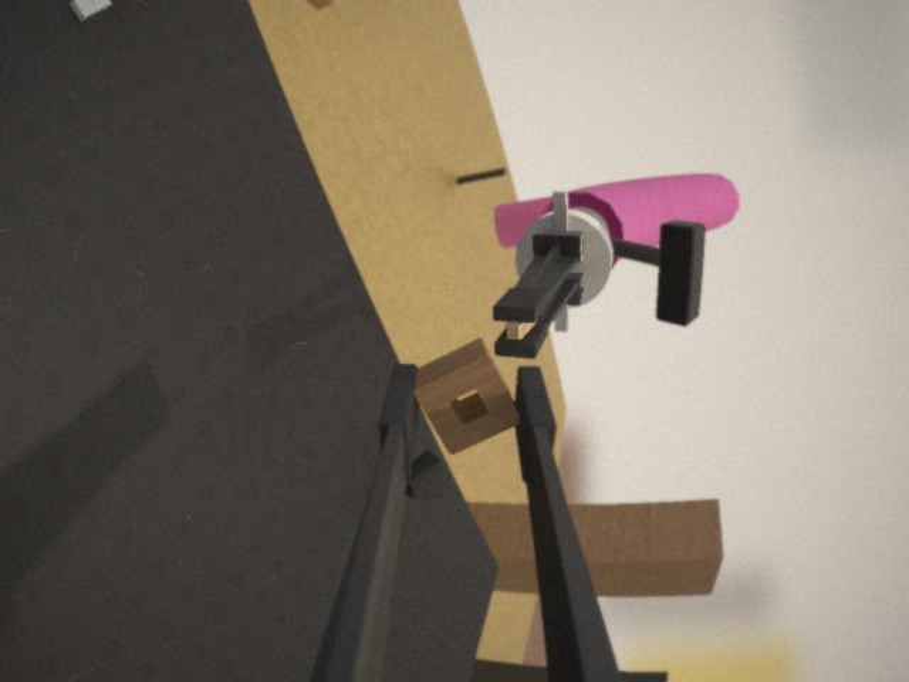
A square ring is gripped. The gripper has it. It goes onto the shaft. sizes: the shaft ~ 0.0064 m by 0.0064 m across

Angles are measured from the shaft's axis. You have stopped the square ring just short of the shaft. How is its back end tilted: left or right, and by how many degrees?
Right, 24°

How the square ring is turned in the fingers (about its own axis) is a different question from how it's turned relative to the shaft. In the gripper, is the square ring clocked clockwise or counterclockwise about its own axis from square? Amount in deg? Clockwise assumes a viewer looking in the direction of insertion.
counterclockwise, 27°

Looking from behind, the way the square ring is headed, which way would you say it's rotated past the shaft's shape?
Counterclockwise.

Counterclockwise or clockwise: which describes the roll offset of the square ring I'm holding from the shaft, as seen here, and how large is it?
Counterclockwise, 25°.

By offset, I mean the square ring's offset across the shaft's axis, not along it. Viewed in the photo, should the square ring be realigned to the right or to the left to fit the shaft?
Left
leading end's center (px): (464, 384)
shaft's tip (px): (512, 332)
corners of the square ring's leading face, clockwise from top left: (414, 369), (482, 336), (513, 398), (448, 428)
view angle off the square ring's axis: 23°
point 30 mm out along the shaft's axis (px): (490, 353)
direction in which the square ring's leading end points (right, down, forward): [-0.05, -0.30, 0.95]
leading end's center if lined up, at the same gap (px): (459, 383)
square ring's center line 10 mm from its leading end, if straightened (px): (451, 397)
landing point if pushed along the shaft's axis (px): (516, 332)
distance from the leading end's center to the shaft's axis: 1 mm
